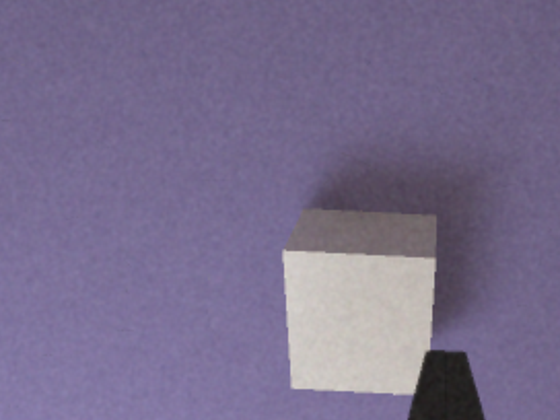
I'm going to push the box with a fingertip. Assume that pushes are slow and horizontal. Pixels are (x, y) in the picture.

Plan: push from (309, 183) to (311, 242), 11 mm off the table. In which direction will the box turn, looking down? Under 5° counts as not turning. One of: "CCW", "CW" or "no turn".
CCW

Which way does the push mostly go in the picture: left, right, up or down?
down
